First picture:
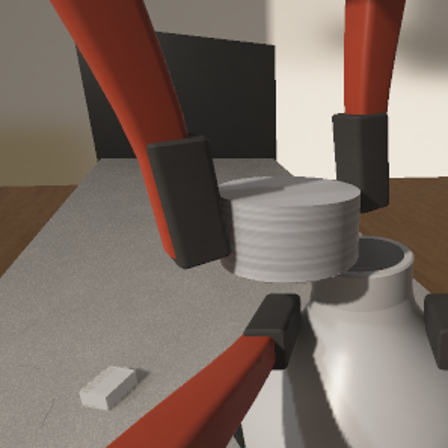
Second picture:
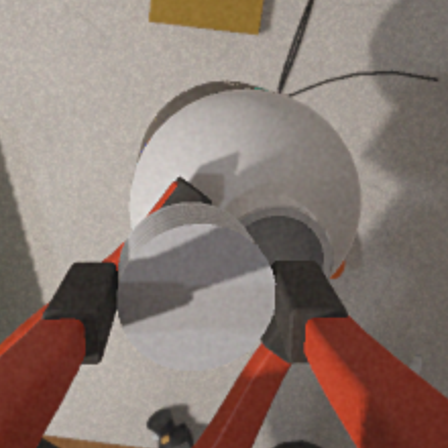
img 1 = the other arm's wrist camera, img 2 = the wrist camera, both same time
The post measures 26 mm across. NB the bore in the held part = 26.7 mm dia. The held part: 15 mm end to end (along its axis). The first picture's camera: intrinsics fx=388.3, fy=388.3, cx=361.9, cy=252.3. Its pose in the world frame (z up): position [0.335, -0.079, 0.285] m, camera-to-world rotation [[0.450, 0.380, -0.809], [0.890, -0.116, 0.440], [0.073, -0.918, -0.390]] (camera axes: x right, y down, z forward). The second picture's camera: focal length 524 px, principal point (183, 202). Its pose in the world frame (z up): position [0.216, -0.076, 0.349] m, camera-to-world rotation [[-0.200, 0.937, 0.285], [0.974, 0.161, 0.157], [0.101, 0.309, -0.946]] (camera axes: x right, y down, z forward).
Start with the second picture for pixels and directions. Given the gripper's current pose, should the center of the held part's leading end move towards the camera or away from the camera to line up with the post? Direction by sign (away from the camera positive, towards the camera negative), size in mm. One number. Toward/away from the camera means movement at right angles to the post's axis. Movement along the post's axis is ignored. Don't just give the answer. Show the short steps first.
The second picture: leading end at (188, 269), post at (275, 262)
The first picture: leading end at (291, 255), post at (361, 253)
Let g be the gap along the axis, d the offset away from the second picture's camera, and s the offset to the right in the second picture
s ≈ -18.0 mm
In the second picture it looks -7.1 mm out along the axis: 0.42 g + 0.89 d + 0.17 s = -7.1
In the first picture it looks -0.4 mm out along the axis: 0.92 g - 0.22 d + 0.33 s = -0.4
Solving: g = 4.4 mm, d = -6.6 mm
Answer: 6.6
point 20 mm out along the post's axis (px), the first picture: (361, 173)
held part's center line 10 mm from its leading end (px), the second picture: (194, 289)
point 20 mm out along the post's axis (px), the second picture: (298, 303)
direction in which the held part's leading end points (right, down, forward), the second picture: [-0.10, -0.26, 0.96]
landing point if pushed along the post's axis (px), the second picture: (187, 261)
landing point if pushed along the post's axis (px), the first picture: (292, 273)
